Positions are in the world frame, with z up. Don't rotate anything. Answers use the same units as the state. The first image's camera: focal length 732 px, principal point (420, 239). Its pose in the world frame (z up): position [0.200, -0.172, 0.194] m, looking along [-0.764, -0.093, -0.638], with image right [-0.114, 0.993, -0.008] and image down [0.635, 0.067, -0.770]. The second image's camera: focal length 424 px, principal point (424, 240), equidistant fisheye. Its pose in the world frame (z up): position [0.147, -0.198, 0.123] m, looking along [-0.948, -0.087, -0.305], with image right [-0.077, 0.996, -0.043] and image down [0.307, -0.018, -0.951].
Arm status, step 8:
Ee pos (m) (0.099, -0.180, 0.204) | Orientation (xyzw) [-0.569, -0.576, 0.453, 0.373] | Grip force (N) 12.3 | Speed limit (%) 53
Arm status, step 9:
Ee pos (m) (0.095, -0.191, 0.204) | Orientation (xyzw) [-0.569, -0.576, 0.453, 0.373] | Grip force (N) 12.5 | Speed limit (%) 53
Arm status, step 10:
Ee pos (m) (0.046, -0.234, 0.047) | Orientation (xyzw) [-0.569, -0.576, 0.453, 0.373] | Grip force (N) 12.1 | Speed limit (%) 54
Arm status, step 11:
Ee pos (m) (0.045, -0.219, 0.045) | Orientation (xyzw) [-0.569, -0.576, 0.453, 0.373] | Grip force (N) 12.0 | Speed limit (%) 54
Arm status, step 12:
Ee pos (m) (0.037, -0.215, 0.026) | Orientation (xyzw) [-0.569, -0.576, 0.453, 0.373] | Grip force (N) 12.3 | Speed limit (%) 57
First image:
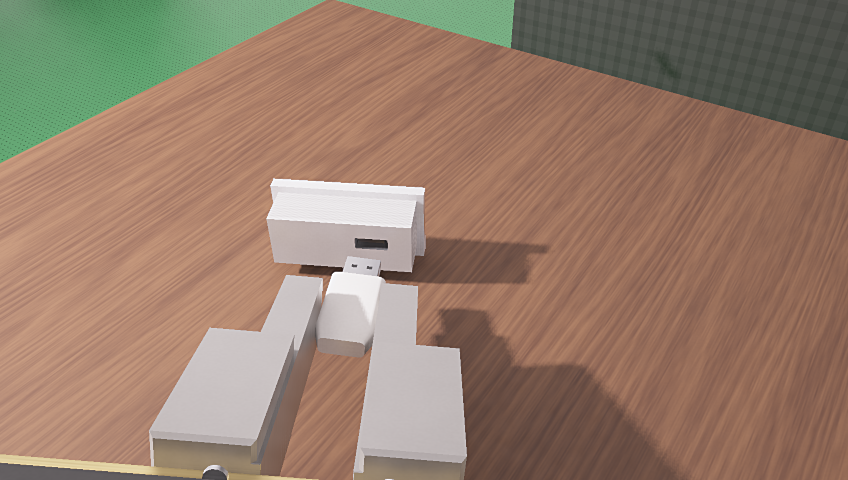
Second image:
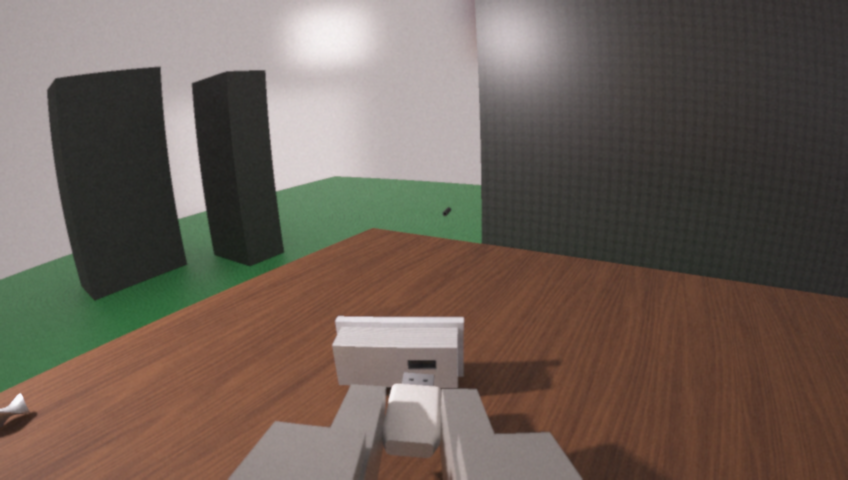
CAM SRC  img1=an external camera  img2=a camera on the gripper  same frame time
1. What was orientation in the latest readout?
[-0.569, -0.576, 0.453, 0.373]
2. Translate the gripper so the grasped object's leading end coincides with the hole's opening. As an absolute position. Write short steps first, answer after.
Now at (0.037, -0.215, 0.026)
Move by (-0.015, 0.000, -0.004)
x: 0.037 - 0.015 = 0.022
y: -0.215 + 0.000 = -0.215
z: 0.026 - 0.004 = 0.022
Answer: (0.022, -0.215, 0.022)
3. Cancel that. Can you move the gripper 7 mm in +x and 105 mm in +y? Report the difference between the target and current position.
(0.007, 0.105, 0.000)
